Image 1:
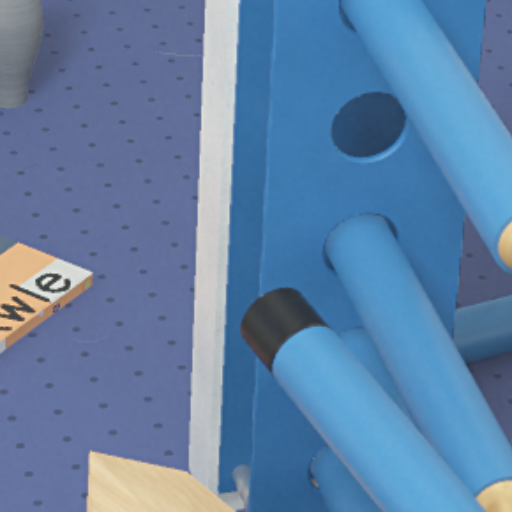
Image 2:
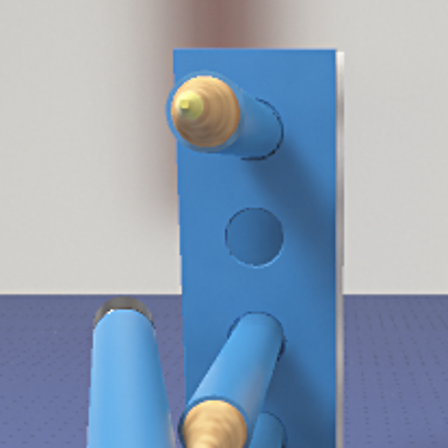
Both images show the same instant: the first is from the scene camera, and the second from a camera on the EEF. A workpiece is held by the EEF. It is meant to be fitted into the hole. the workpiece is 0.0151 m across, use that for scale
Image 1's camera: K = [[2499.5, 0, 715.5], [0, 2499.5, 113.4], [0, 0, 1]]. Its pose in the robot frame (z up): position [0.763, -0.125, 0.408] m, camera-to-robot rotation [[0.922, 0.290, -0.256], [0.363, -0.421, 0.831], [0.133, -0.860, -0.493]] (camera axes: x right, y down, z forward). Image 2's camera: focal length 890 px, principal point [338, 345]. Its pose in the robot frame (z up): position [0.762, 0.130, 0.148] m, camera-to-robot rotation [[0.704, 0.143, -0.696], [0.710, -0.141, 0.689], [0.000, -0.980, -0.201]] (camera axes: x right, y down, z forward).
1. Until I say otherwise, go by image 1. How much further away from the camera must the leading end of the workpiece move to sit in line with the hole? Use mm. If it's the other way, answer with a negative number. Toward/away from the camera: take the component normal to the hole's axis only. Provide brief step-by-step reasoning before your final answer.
Leading end at [270, 314], hole at [370, 127]
Gap along the axis ≈ 37.2 mm
Pushed straight in, it lands at [225, 217]
Its miss has a component of 14.5 px farther from the camera
Scale that way ≈ 3.73 px/mm
Offset = 14.5 / 3.73 = 3.9 mm
Final answer: -3.9

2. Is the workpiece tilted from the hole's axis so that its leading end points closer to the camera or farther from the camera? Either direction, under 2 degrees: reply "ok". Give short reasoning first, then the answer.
Leading end at [270, 314]
50 mm back along its center line: [396, 465]
If it were straight, that would be at [339, 462]
The difference has a component of 35.4 px farther from the camera
At about 3.85 px/mm, that's 35.4 / 3.85 = 9.2 mm
Its back end leans asin(9.2 / 50) = 11° that way, so its leading end points closer to the camera
Final answer: closer

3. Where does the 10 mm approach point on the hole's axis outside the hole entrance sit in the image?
[383, 151]

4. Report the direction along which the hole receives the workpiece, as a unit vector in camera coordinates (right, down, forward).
[-0.40, -0.50, 0.77]

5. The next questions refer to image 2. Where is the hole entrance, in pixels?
[254, 237]

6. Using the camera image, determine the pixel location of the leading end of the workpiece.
[123, 323]

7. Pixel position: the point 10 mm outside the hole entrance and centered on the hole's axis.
[251, 240]

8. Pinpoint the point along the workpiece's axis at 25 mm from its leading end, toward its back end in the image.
[125, 350]

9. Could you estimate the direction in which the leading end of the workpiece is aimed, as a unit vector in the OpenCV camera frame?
[-0.24, -0.28, 0.93]

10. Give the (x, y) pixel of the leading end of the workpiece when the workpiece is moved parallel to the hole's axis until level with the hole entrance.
[152, 301]

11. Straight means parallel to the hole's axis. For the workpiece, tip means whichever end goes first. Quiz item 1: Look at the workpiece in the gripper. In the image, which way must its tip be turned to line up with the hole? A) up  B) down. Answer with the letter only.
B
